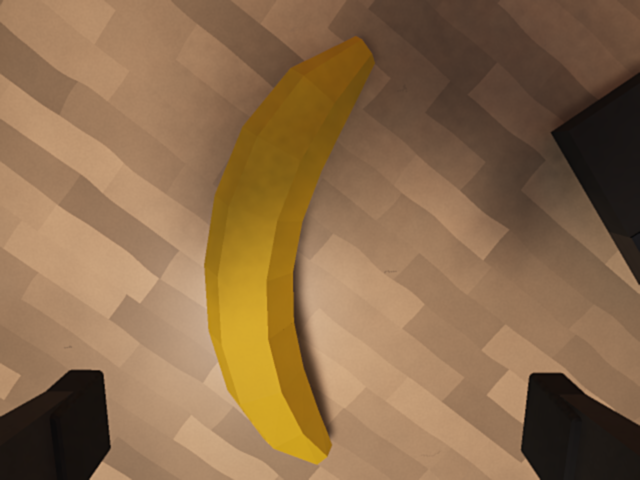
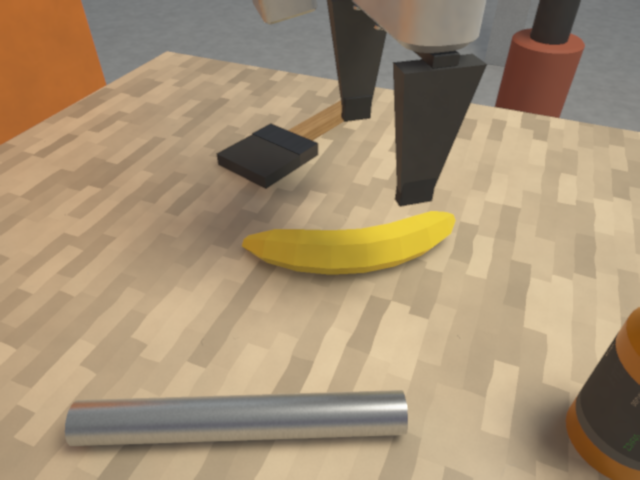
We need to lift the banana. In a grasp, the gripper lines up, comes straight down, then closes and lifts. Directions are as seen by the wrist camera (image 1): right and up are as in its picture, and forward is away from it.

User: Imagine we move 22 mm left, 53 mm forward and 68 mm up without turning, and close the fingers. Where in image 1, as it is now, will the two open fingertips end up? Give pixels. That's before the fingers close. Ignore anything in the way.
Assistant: (116, 158) and (390, 161)

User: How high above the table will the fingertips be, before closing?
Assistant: 8 mm

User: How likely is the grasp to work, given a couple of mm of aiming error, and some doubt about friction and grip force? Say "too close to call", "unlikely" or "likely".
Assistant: likely

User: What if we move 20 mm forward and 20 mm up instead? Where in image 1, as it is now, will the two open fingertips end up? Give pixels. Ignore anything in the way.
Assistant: (142, 311) and (490, 313)

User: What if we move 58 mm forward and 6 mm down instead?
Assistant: (185, 365) and (450, 366)
